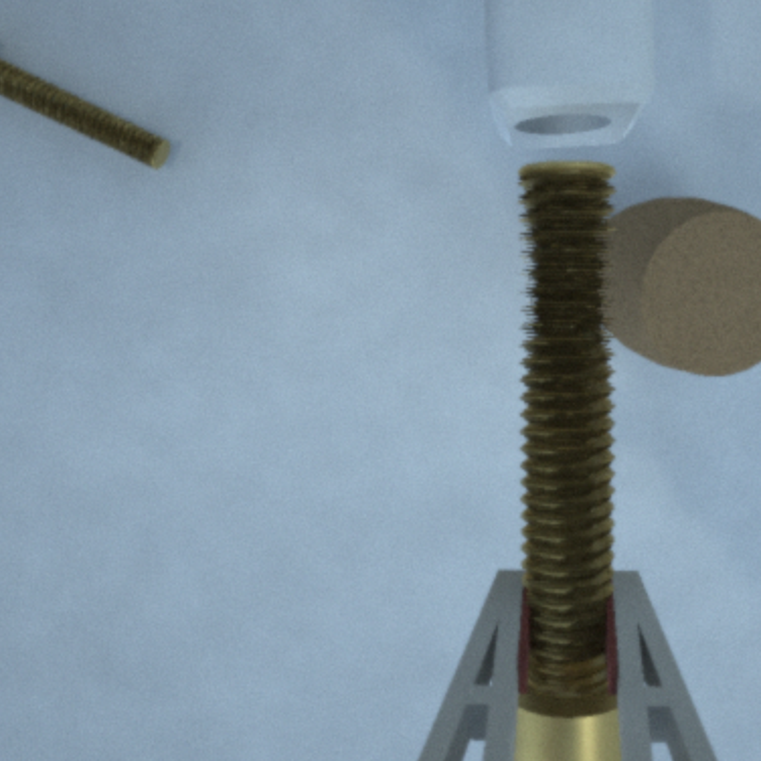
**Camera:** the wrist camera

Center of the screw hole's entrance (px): x=562, y=124
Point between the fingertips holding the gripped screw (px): x=567, y=586
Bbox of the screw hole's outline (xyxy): [514, 114, 611, 134]
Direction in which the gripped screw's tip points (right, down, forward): [-0.01, -0.99, -0.15]
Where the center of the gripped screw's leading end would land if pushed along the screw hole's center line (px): x=564, y=110
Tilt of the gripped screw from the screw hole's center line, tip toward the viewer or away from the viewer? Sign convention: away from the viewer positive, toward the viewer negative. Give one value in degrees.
0
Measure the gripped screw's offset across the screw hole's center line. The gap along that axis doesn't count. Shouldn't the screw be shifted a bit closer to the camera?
No
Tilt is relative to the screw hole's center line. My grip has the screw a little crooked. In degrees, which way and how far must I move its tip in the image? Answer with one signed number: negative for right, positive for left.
3°
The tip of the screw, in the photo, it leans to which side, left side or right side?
right
